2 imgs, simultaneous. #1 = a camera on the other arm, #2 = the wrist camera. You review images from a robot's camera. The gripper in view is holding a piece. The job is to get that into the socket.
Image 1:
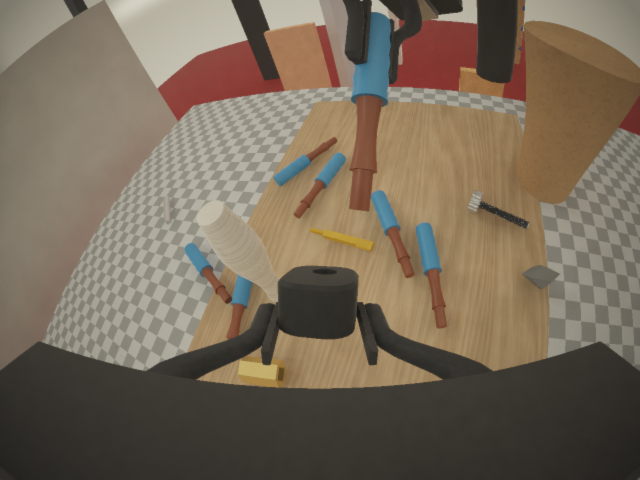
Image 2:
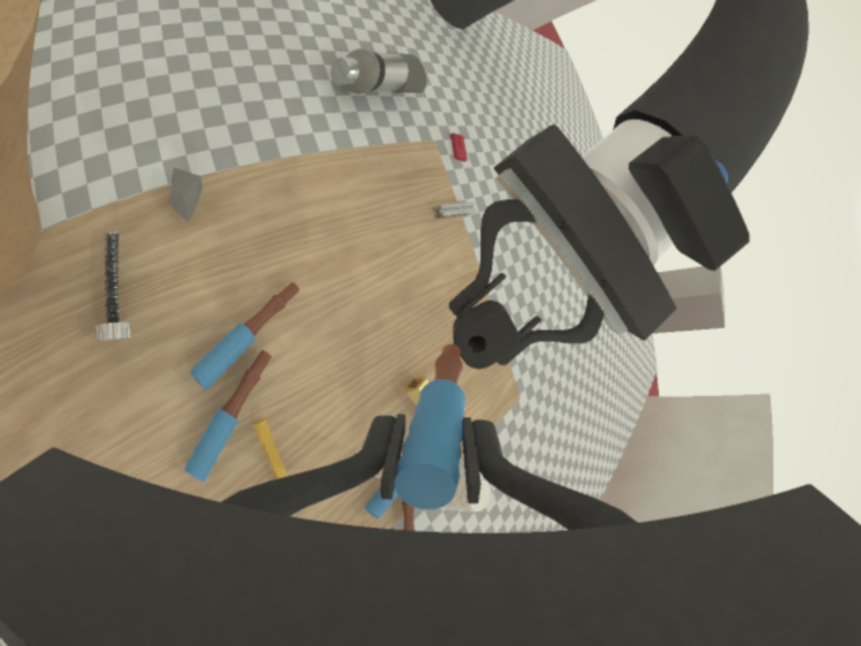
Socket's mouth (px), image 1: (325, 271)
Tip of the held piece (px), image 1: (359, 210)
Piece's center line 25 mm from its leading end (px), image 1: (365, 141)
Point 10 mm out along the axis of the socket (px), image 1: (325, 242)
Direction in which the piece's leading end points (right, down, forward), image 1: [-0.11, 0.99, 0.10]
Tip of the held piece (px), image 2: (451, 352)
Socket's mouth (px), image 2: (477, 344)
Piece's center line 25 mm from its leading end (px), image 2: (446, 378)
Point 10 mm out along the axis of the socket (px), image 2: (479, 353)
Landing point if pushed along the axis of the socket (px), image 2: (450, 334)
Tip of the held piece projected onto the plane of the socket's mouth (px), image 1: (357, 268)

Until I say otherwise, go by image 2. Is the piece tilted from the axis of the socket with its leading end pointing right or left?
Right

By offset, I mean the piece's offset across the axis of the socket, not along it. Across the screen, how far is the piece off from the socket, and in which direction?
11 mm to the left

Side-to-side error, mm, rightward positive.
-11 mm

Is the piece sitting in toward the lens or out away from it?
in

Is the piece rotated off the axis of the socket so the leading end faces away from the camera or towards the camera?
Away
